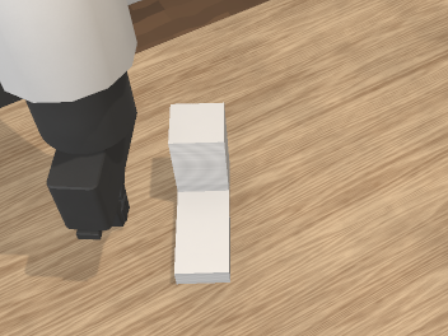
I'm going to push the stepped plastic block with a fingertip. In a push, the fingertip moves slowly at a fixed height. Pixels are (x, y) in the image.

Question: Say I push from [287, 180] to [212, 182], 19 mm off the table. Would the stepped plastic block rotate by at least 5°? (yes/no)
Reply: no
